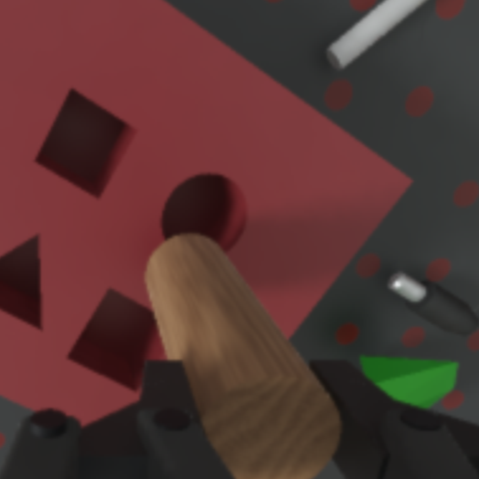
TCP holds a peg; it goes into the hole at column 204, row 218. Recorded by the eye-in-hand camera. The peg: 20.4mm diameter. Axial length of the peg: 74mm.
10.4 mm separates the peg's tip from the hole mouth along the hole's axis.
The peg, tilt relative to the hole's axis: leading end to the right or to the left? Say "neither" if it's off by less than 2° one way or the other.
right

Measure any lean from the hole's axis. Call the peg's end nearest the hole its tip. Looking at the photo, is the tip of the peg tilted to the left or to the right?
To the right.

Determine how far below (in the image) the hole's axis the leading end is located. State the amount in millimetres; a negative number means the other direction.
+11

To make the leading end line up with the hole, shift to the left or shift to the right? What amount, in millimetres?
6 mm right

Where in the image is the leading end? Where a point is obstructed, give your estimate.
(186, 274)

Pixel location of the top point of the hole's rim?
(208, 173)

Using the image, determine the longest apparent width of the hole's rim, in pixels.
92

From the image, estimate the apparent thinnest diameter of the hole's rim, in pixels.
82

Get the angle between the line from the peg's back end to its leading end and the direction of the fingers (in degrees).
0

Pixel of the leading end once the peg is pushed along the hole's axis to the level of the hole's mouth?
(178, 262)

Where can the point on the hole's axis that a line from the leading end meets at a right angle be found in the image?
(214, 228)
